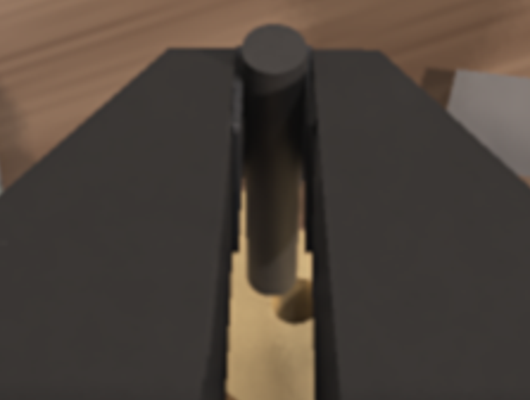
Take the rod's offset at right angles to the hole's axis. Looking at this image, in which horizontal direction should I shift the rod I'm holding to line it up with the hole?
To the right.
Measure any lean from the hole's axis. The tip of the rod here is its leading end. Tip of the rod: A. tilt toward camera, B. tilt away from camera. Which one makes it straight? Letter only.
A
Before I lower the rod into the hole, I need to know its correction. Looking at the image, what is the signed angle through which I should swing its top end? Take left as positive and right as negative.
9.2°
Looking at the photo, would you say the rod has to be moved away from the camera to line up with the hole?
Yes
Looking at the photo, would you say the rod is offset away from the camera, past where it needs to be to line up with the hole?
No
